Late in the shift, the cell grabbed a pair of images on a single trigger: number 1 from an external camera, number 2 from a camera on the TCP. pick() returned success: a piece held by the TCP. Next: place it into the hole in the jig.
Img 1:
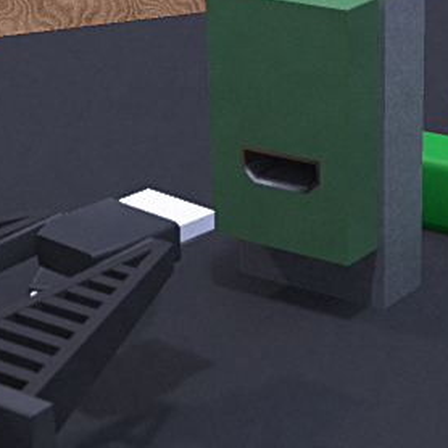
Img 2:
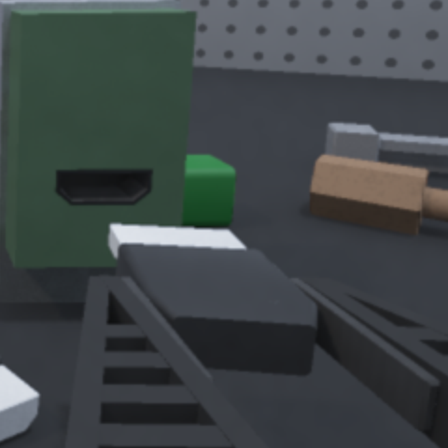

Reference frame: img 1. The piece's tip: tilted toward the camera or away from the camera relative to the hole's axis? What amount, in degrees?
6 deg toward
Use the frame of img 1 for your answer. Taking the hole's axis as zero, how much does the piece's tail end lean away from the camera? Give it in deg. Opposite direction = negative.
6
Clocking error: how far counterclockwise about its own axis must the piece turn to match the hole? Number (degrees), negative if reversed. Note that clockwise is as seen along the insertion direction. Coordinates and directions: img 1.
1
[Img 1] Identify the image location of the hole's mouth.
(280, 170)
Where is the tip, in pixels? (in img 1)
(182, 213)
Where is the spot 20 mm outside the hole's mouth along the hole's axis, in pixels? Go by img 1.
(236, 192)
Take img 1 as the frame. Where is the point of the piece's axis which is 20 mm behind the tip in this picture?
(123, 237)
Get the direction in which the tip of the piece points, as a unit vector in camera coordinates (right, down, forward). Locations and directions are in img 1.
[0.67, -0.31, 0.67]
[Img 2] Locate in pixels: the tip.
(166, 244)
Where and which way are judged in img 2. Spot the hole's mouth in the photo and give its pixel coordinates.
(103, 187)
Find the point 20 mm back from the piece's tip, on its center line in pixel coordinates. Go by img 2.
(199, 288)
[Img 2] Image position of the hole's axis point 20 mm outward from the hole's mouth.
(130, 213)
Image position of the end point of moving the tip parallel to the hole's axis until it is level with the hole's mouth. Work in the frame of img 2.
(101, 182)
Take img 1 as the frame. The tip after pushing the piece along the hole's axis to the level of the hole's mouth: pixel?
(278, 165)
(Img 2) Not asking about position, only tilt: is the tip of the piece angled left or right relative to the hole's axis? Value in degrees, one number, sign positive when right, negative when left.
7
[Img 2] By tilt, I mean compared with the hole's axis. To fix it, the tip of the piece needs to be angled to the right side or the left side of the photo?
It needs to be angled to the left side.
